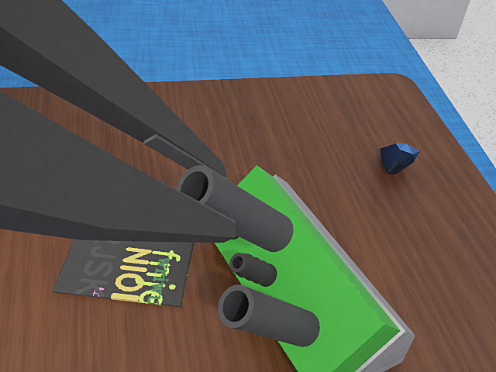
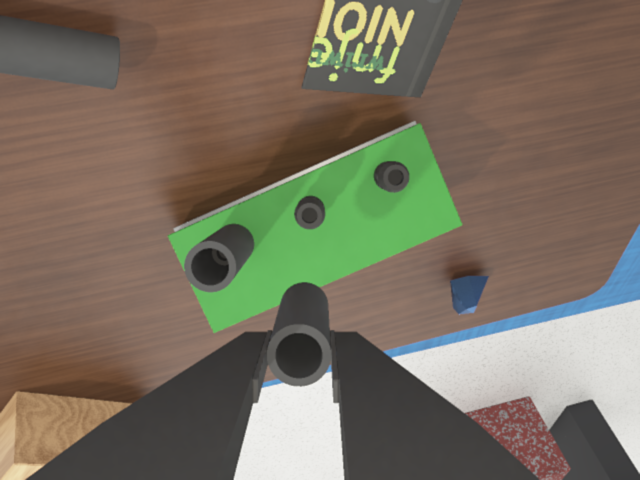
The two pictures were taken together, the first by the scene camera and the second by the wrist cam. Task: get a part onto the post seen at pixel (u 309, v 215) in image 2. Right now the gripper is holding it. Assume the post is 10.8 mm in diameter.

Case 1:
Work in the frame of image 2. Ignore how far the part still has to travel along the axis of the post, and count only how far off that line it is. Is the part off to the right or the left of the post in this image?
The left

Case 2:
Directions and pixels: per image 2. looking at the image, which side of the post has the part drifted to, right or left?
left

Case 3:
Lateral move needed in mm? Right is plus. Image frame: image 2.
1.4 mm

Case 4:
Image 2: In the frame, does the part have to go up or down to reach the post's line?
It has to go up in the frame.
